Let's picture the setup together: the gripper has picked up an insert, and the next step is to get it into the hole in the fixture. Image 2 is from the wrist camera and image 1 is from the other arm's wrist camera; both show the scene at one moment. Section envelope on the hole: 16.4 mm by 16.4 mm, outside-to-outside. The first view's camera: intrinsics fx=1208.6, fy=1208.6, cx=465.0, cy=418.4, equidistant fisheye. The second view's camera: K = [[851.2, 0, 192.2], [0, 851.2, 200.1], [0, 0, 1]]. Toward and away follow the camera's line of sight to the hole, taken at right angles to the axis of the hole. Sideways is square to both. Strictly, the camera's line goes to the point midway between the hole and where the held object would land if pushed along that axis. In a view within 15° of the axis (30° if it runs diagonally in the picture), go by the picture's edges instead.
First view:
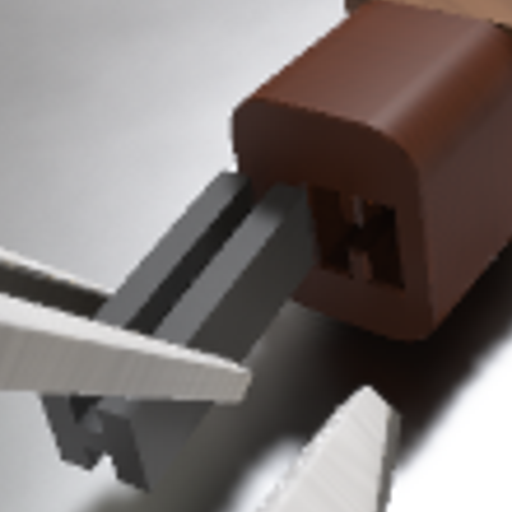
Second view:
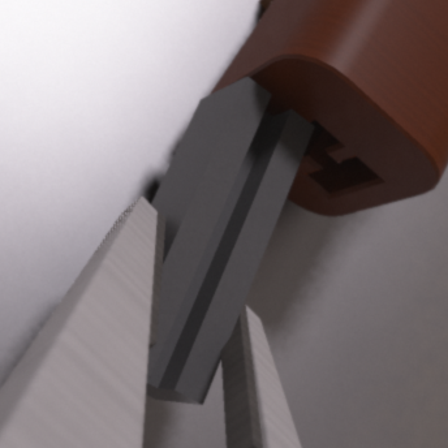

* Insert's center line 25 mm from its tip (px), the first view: (190, 314)
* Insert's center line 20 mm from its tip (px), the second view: (215, 206)
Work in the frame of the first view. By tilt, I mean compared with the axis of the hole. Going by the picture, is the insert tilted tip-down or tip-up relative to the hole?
tip-up
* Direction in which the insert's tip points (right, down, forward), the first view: [0.37, -0.69, 0.62]
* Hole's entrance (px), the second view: (321, 161)
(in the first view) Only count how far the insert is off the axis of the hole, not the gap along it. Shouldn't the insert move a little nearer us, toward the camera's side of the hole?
Yes
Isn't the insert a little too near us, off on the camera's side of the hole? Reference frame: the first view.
No
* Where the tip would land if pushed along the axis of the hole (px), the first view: (273, 212)
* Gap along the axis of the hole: 1.4 mm
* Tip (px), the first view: (267, 217)
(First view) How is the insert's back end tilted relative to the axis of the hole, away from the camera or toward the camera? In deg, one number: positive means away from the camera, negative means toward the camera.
-6
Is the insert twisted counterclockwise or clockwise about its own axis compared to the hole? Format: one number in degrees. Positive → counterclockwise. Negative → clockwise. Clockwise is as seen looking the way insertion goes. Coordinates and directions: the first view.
-4
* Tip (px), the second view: (256, 112)
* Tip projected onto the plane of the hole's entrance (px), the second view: (259, 106)
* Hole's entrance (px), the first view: (352, 238)
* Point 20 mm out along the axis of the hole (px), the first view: (279, 315)
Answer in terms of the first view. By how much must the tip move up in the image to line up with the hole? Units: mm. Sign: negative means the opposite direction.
-12.2
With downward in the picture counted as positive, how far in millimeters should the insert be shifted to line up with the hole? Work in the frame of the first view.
+12.2 mm
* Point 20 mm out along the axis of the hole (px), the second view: (272, 246)
